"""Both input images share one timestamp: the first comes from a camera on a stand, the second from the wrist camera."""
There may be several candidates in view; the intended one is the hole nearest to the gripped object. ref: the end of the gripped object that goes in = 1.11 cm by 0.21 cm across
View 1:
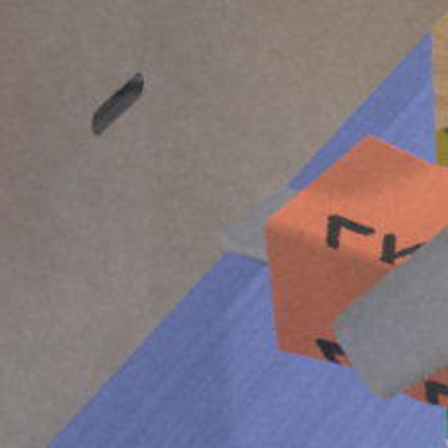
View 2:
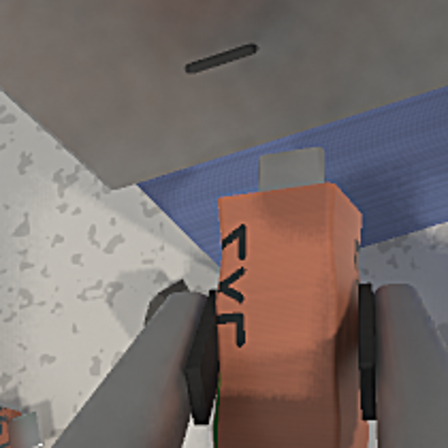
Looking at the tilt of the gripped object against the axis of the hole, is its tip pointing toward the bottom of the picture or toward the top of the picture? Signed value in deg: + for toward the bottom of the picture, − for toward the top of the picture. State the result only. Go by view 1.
-9
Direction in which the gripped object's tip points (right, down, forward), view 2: [-0.02, -0.95, 0.31]
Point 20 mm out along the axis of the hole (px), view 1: (305,128)
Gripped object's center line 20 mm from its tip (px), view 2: (292,275)

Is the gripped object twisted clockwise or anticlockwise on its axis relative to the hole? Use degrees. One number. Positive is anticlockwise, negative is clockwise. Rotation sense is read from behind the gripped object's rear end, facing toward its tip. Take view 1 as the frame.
7

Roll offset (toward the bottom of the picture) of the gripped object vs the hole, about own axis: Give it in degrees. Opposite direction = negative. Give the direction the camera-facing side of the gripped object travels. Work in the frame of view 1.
7

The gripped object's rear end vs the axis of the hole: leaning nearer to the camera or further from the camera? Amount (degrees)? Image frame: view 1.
10° nearer
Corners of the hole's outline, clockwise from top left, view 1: (91,115), (142,68), (144,93), (93,140)

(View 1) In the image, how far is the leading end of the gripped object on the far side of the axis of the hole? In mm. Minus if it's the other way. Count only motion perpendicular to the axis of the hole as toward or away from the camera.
11
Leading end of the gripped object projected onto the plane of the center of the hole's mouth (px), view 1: (151,203)
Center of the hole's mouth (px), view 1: (118,103)
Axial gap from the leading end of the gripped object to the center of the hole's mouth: 11 mm
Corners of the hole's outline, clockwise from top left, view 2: (181,65), (255,41), (260,52), (188,75)
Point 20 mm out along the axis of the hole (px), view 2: (247,175)
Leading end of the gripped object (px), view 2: (291,153)

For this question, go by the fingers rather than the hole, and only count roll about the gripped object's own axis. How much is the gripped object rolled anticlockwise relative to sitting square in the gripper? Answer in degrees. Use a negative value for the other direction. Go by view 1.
14
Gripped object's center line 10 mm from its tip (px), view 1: (333,245)
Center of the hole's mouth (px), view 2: (221,59)
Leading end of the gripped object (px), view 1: (252,217)
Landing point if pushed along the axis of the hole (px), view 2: (276,94)

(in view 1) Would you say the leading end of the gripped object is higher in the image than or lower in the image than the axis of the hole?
Lower

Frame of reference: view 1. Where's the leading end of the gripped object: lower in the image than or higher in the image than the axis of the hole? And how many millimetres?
9 mm lower

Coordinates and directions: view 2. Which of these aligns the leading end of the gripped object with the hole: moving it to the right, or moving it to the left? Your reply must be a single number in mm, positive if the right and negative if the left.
-7
